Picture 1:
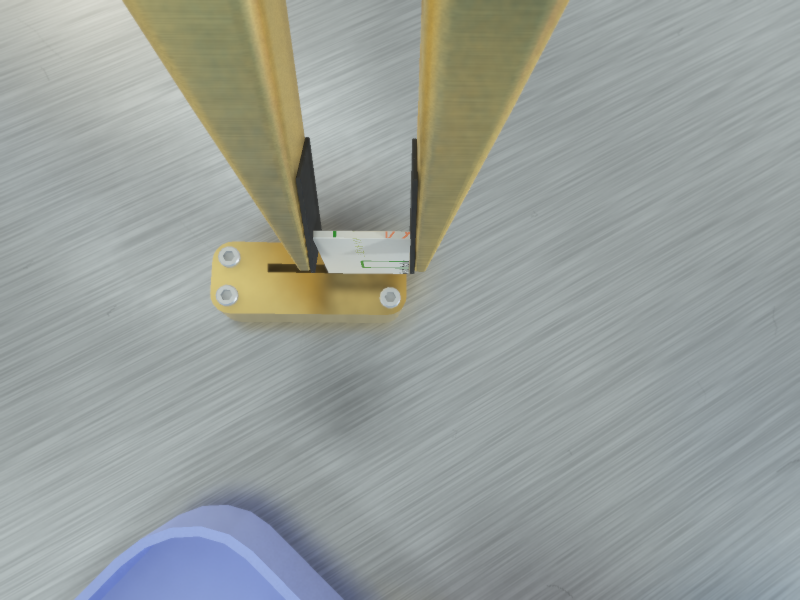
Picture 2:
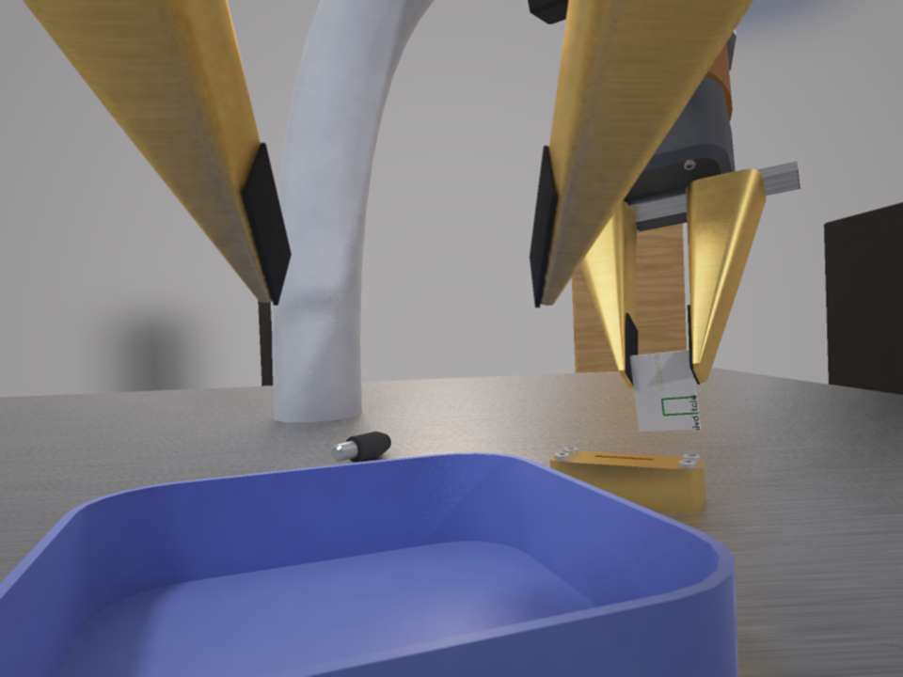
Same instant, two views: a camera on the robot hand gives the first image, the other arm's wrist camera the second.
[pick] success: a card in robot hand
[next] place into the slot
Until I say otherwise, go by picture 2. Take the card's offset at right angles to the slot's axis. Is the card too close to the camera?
Yes.
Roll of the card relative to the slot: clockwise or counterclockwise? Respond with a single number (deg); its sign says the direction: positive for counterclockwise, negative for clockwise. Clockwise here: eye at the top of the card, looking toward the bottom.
-1
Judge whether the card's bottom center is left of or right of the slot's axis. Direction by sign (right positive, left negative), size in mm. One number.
18.7
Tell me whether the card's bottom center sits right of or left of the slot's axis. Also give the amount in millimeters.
18.7 mm right
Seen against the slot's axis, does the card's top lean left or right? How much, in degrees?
5° left
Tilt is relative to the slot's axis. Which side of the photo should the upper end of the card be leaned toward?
The right.
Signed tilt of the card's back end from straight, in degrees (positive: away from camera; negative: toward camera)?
+2°
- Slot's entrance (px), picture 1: (306, 268)
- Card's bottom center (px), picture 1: (368, 270)
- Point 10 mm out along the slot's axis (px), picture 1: (303, 260)
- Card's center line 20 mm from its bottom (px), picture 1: (364, 249)
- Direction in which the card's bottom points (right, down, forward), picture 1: [0.00, 0.22, 0.98]
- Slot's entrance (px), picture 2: (623, 457)
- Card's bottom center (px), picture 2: (669, 430)
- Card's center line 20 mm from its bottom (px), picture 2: (663, 382)
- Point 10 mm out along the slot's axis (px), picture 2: (622, 434)
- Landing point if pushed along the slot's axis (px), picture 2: (670, 462)
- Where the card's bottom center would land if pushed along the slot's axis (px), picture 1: (367, 280)
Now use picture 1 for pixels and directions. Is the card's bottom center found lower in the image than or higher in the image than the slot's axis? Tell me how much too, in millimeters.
3.4 mm lower
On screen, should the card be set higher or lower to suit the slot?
higher
